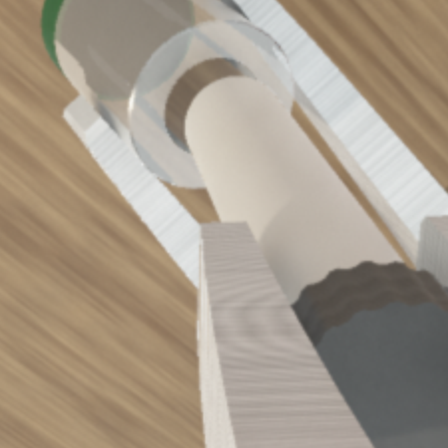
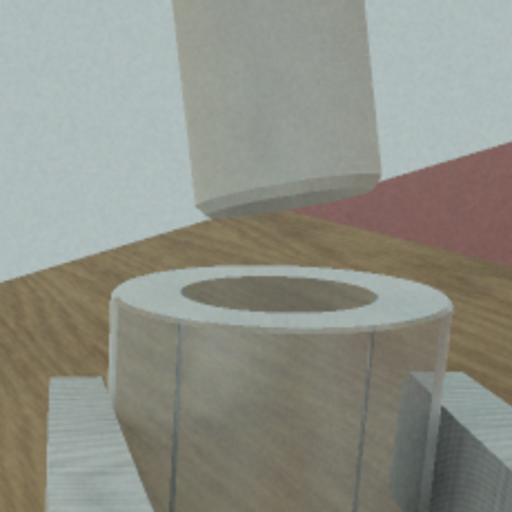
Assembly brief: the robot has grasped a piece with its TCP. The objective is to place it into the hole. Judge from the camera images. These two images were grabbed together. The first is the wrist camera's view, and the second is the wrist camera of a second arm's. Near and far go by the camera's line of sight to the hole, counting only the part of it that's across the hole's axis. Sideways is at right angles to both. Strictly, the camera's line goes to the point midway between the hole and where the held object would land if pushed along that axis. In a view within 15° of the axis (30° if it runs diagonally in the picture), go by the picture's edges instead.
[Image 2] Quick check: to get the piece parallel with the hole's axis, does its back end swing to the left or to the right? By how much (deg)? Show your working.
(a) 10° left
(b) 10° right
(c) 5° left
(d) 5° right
Leading end at (288, 203)
10 mm back along its center line: (276, 90)
If it were straight, that would be at (297, 87)
The difference has a component of 20.7 px to the left
At about 11.59 px/mm, that's 20.7 / 11.59 = 1.8 mm
Its back end leans asin(1.8 / 10) = 10° that way, so its leading end points to the right
Answer: b

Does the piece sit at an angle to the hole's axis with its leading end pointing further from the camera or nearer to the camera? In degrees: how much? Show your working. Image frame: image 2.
If it were straight, the piece would be seen about 83° from end-on
It's seen about 95° from end-on
Its back end leans 95 - 83 = 12° further from the camera, so its leading end points nearer to the camera
Answer: nearer, 12°
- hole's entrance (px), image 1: (212, 107)
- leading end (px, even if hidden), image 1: (233, 123)
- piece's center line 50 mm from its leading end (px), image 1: (289, 219)
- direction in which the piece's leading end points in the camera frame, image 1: [0.02, -0.41, 0.91]
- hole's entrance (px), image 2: (277, 293)
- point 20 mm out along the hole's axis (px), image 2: (294, 66)
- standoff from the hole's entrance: 8.2 mm
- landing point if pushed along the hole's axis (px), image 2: (281, 293)
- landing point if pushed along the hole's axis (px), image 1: (214, 107)

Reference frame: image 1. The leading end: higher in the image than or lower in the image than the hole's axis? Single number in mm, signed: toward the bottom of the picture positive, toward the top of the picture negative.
-0.3
